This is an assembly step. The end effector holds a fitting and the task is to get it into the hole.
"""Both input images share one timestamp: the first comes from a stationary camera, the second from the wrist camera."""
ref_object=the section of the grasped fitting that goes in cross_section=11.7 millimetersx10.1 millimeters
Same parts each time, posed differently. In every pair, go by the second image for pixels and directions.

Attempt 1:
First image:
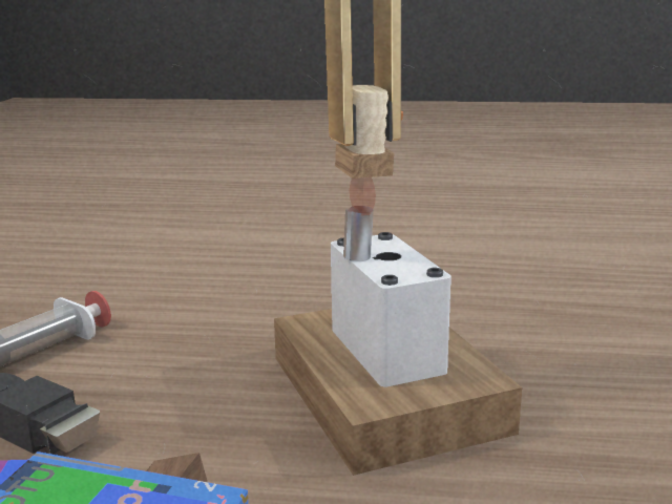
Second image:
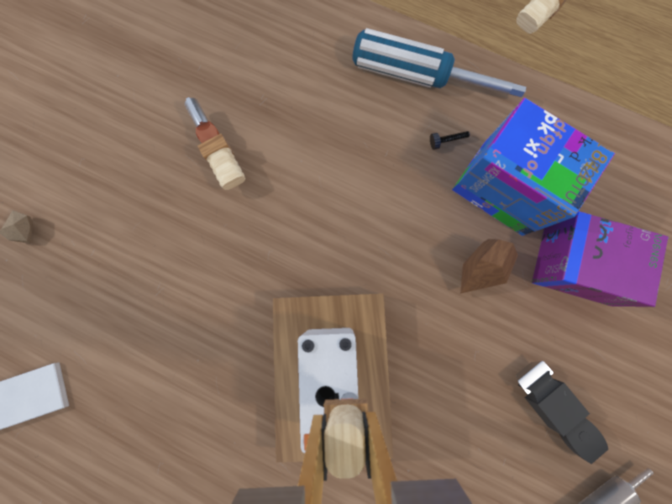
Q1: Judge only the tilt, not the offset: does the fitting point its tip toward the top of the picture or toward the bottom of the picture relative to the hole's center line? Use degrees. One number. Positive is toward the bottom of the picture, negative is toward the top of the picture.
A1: +2.3
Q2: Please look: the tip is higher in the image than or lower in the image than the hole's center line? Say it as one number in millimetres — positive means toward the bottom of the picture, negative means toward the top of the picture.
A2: +2.6
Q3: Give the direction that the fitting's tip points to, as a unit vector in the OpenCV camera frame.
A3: [0.06, 0.17, 0.98]
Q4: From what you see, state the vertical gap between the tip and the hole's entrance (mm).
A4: 0.4 mm

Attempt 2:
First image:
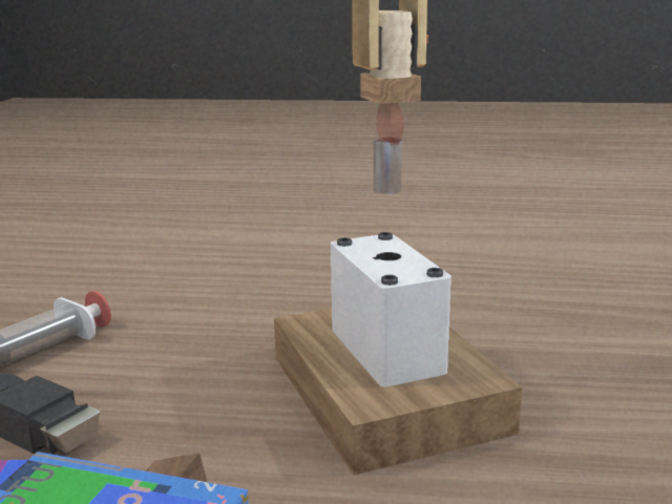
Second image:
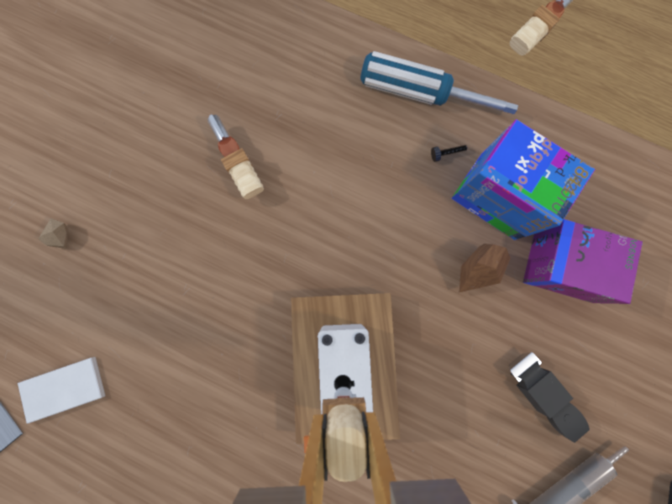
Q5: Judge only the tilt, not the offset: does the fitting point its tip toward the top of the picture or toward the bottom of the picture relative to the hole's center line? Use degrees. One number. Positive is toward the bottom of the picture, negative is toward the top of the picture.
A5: 0.0
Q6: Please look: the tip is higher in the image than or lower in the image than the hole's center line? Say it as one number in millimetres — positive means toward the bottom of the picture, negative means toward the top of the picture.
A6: 0.0
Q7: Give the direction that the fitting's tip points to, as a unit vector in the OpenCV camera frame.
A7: [0.01, 0.12, 0.99]
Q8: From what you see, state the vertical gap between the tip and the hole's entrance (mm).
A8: 29.1 mm
